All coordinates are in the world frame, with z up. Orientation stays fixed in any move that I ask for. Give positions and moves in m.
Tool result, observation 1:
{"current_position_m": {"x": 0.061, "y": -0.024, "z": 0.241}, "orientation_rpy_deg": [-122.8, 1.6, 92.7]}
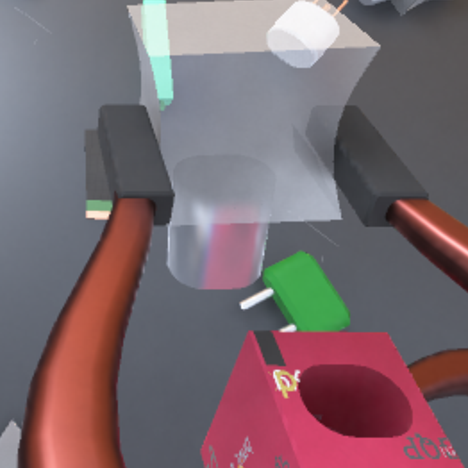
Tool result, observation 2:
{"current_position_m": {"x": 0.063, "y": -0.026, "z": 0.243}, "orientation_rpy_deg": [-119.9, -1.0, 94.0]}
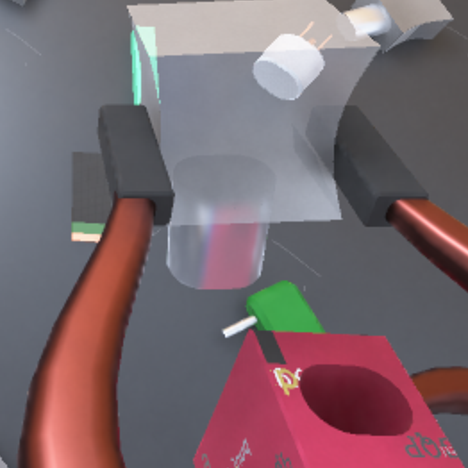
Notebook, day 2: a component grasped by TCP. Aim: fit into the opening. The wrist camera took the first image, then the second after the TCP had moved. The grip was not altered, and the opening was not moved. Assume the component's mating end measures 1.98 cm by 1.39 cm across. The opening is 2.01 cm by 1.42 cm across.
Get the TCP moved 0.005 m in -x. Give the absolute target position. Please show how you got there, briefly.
Now at {"x": 0.063, "y": -0.026, "z": 0.243}
Move by {"x": -0.005, "y": 0.000, "z": 0.000}
x: 0.063 - 0.005 = 0.058
y: -0.026 + 0.000 = -0.026
z: 0.243 + 0.000 = 0.243
=> {"x": 0.058, "y": -0.026, "z": 0.243}
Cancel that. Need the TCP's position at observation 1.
{"x": 0.061, "y": -0.024, "z": 0.241}
